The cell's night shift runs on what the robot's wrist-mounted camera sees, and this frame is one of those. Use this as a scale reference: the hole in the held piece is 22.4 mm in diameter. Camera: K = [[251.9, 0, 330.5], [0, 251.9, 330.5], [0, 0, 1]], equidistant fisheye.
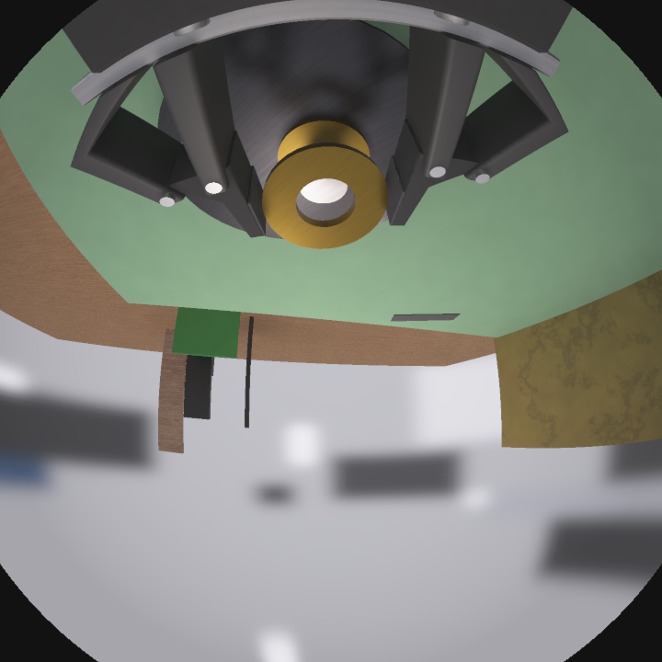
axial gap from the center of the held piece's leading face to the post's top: 17.7 mm
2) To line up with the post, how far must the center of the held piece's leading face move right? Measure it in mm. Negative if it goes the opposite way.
-0.7
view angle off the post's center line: 40.9 degrees
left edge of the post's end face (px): (299, 187)
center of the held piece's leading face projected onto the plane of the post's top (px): (325, 171)
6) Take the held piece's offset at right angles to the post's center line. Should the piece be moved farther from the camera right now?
Yes
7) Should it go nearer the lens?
No
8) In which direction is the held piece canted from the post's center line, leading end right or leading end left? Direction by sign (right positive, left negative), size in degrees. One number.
-4.7
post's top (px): (323, 187)
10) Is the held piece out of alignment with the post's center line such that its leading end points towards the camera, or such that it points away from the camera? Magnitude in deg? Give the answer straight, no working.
away, 11.4 degrees
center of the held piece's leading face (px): (325, 198)
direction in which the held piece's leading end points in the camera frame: [-0.10, -0.88, 0.46]
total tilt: 12.3 degrees
